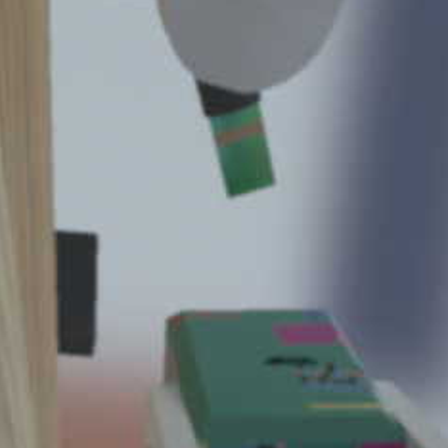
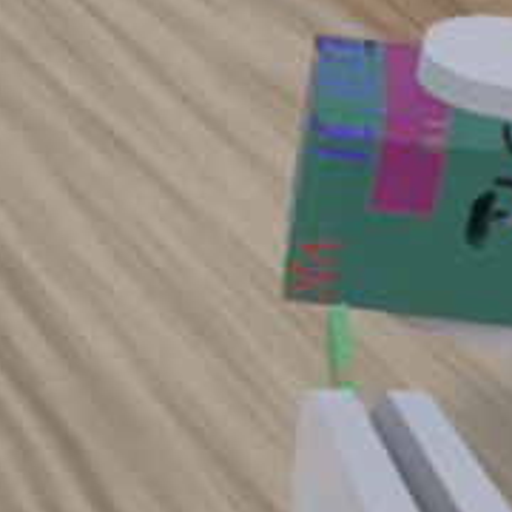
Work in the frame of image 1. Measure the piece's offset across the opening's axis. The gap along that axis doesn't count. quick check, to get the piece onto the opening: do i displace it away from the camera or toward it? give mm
toward the camera, 10.3 mm
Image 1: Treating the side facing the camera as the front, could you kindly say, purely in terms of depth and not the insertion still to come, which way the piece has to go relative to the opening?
Toward the front
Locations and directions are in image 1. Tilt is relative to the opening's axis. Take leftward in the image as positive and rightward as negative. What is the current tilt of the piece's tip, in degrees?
-15°
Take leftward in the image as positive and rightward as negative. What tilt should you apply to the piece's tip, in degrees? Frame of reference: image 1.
15°
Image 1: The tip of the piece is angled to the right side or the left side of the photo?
It is angled to the right side.
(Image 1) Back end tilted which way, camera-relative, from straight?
Toward the camera.
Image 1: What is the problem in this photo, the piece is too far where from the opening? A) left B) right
A
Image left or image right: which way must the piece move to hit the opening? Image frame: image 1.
Image right
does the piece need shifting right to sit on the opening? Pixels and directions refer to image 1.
yes
